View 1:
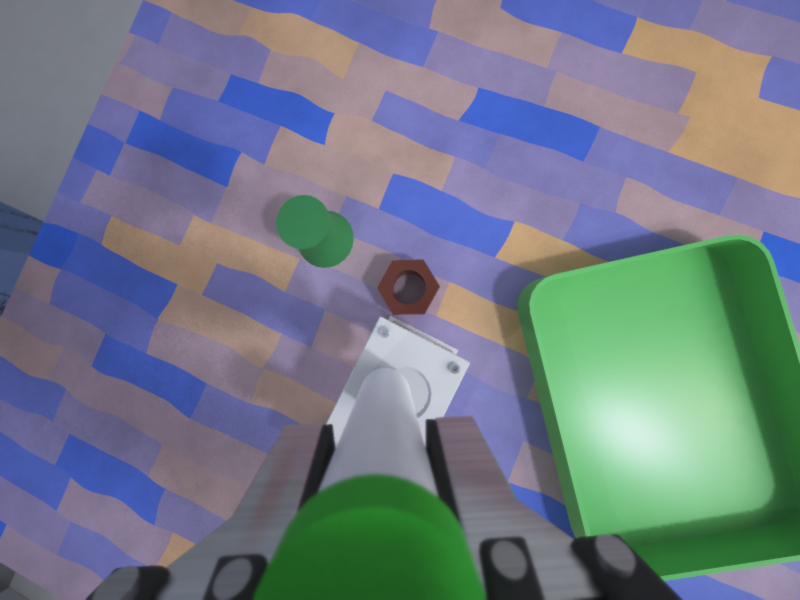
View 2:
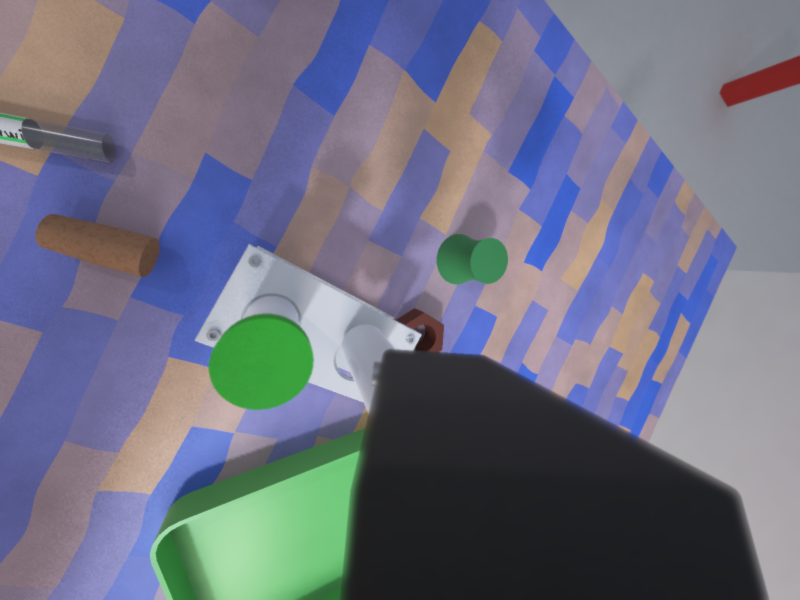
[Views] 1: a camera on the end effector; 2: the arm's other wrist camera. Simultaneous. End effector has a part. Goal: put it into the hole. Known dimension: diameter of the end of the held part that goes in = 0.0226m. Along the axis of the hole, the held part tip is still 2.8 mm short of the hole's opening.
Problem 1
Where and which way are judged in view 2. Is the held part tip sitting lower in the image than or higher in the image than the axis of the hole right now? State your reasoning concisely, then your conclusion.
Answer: Leading end at (363, 344), hole at (358, 358)
Gap along the axis ≈ 2.8 mm
Pushed straight in, it lands at (361, 342)
Its miss has a component of 15.1 px up in the image
Scale that way ≈ 1.82 px/mm
Offset = 15.1 / 1.82 = 8.3 mm
Final answer: higher
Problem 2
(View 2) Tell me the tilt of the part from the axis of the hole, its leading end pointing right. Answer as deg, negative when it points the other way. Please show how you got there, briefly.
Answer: Leading end at (363, 344)
10 mm back along its center line: (368, 352)
If it were straight, that would be at (368, 350)
The difference has a component of 0.0 px right
At about 2.02 px/mm, that's 0.0 / 2.02 = 0.0 mm
Its back end leans asin(0.0 / 10) = 0° that way
Final answer: 0
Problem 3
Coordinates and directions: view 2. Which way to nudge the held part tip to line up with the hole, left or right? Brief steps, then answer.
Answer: Leading end at (363, 344), hole at (358, 358)
Gap along the axis ≈ 2.8 mm
Pushed straight in, it lands at (361, 342)
Its miss has a component of 3.6 px right
Scale that way ≈ 1.88 px/mm
Offset = 3.6 / 1.88 = 1.9 mm
Final answer: left
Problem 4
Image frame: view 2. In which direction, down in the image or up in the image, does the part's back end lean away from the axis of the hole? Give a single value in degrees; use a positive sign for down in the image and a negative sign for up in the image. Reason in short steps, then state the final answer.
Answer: Leading end at (363, 344)
10 mm back along its center line: (368, 352)
If it were straight, that would be at (368, 350)
The difference has a component of 2.2 px down in the image
At about 1.97 px/mm, that's 2.2 / 1.97 = 1.1 mm
Its back end leans asin(1.1 / 10) = 6° that way, so its leading end points up in the image
Final answer: +6
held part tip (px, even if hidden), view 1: (385, 392)
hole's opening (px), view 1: (403, 393)
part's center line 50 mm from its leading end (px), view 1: (382, 437)
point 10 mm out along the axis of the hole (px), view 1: (402, 400)
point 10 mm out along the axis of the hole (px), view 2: (363, 365)
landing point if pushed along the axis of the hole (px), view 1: (386, 390)
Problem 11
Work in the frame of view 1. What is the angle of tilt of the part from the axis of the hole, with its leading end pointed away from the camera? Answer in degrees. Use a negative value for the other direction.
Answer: +3
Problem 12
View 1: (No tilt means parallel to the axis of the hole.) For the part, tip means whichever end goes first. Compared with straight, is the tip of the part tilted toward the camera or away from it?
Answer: The tip is tilted 3° away from the camera.
